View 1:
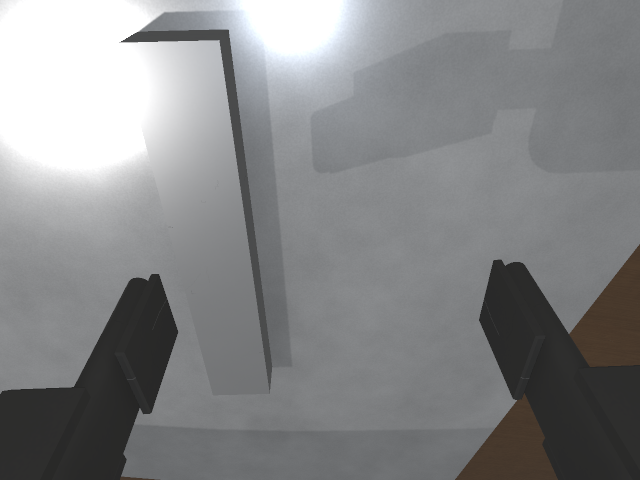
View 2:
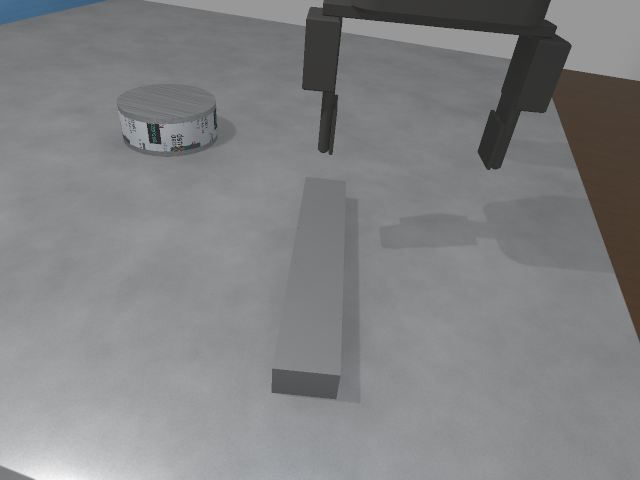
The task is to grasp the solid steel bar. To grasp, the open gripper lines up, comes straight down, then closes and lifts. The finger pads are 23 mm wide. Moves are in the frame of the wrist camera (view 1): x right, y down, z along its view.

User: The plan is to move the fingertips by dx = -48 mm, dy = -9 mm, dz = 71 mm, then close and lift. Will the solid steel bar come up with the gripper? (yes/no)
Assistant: yes

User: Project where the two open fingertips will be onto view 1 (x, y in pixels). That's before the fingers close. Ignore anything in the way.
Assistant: (116, 261) and (316, 253)

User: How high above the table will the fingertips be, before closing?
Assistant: 10 mm
